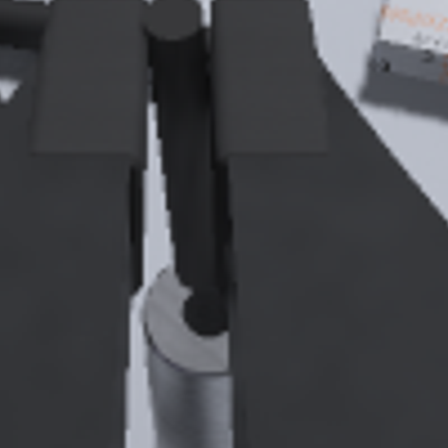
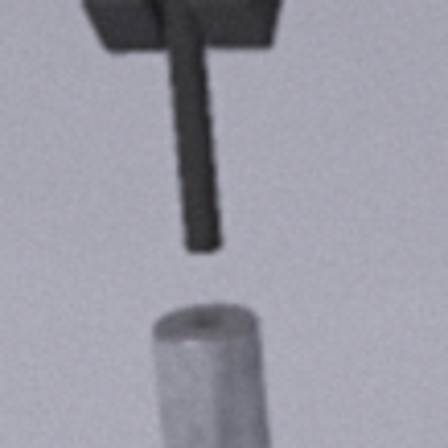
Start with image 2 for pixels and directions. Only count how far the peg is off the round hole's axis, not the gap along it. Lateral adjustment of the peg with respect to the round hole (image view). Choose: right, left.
Left
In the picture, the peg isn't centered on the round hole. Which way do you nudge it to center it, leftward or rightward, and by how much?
Leftward, 1 mm
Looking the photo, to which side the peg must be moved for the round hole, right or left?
Left
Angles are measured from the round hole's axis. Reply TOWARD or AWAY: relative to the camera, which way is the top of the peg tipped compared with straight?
TOWARD
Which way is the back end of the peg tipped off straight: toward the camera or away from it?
The back end is tipped toward the camera.
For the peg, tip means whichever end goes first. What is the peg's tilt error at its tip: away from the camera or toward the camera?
The tip is off by 5° away from the camera.
